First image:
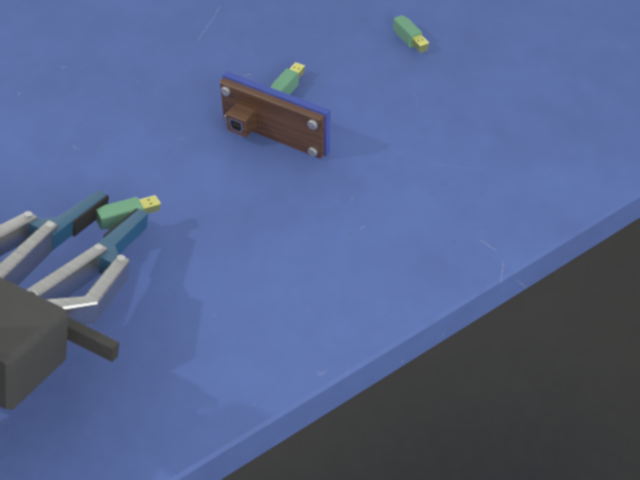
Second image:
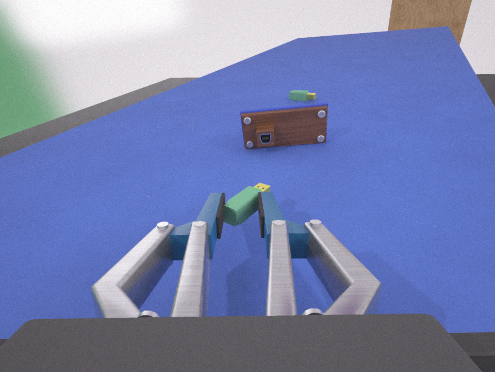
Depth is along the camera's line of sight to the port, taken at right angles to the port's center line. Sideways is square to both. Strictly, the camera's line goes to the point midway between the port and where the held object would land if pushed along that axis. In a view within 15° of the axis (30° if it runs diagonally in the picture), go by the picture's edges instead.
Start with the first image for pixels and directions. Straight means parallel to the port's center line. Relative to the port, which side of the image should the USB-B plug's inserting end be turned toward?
Left
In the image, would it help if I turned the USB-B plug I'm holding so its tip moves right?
No
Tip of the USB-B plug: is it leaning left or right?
Right.
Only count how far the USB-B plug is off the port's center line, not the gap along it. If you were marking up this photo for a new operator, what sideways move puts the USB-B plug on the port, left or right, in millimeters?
Right, 1 mm
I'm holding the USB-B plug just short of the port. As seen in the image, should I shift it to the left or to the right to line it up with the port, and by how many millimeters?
To the right, 1 mm
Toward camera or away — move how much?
2 mm away from the camera.
